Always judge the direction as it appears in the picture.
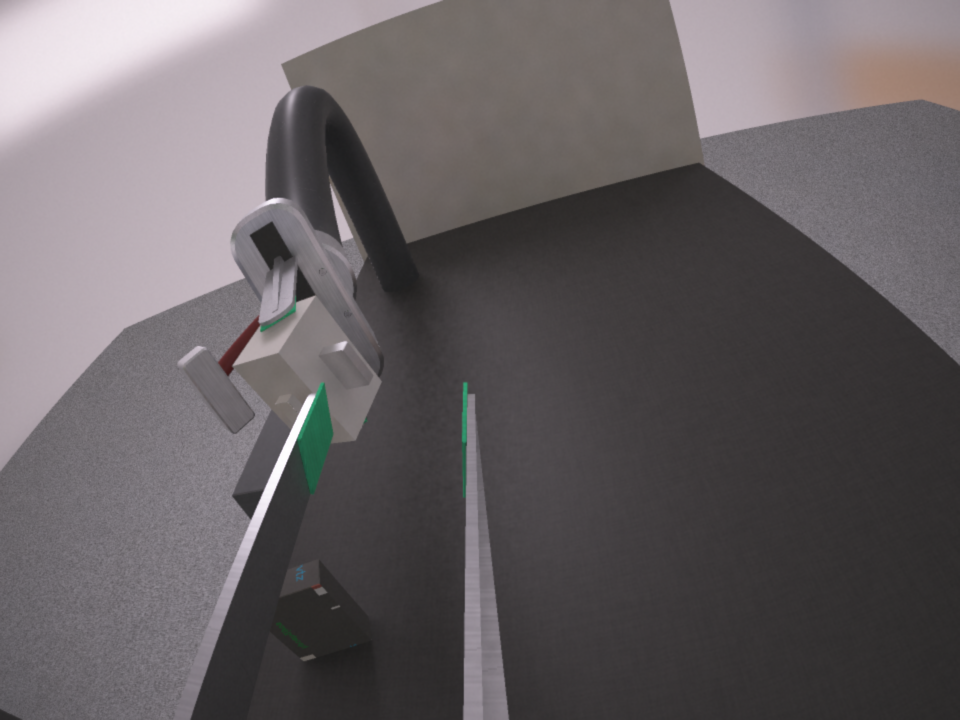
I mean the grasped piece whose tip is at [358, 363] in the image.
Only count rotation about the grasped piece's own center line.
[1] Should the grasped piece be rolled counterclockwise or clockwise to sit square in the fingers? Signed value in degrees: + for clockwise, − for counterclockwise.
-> +8
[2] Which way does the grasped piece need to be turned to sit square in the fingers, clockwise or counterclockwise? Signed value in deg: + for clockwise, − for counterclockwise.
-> +8
